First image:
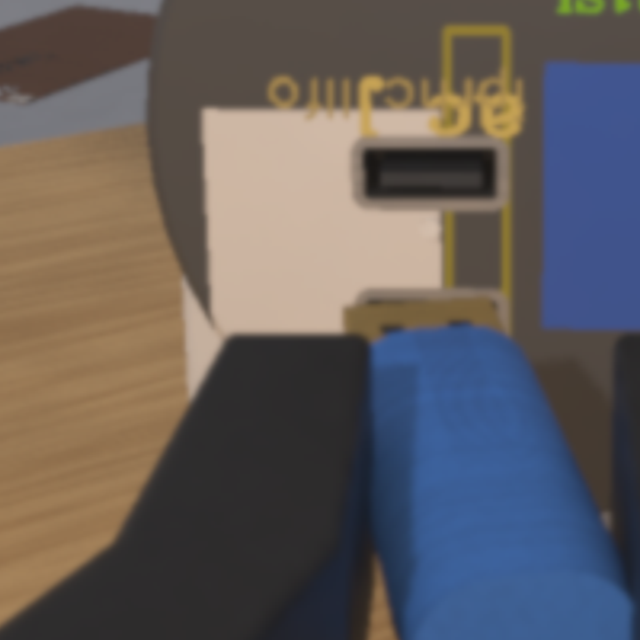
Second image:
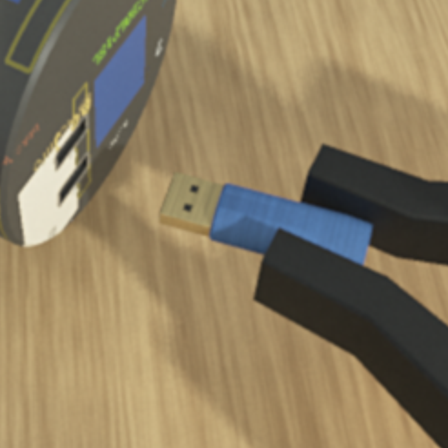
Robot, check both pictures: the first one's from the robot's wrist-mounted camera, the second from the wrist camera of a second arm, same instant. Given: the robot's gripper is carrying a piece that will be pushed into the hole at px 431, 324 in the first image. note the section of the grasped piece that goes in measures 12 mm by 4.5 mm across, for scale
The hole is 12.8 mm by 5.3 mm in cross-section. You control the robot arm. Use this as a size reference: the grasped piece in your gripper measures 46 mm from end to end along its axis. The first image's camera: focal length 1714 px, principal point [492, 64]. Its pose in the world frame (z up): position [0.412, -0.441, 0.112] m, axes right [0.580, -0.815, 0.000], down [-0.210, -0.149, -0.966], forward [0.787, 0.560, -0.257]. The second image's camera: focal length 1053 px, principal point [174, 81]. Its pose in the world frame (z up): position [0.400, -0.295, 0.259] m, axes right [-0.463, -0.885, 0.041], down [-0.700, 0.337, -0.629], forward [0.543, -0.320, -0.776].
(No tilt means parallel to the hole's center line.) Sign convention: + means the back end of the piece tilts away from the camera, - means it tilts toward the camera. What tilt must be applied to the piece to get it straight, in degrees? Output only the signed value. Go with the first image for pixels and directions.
+2

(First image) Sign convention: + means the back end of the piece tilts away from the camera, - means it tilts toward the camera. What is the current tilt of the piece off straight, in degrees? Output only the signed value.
-2

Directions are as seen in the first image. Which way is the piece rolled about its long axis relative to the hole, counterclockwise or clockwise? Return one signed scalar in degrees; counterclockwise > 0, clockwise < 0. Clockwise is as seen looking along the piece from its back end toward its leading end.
0

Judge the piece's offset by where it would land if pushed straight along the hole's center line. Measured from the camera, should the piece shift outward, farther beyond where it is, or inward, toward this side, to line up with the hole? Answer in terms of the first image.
Outward

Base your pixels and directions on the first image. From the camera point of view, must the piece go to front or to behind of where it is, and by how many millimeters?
To behind, 10.7 mm
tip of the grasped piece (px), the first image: [417, 325]
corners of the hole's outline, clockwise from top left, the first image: [365, 298], [497, 299], [497, 349], [366, 348]
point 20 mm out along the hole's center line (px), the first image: [419, 418]
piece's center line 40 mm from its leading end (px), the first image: [507, 592]
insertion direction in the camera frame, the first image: [0.02, -0.26, 0.97]
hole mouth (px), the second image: [73, 179]
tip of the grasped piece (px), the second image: [166, 197]
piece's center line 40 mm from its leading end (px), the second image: [338, 244]
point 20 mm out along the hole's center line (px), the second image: [145, 213]
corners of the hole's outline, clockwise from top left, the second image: [87, 154], [87, 166], [60, 204], [59, 192]
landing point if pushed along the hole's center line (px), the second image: [72, 152]
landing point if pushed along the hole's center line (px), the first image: [432, 218]
